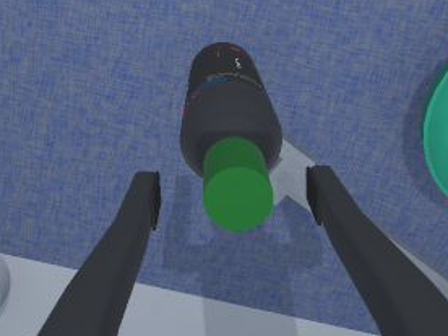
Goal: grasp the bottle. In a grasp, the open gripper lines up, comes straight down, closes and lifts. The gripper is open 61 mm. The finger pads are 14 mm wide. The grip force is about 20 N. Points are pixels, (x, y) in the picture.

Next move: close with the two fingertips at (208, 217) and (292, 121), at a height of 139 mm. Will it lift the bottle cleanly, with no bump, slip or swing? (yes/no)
yes
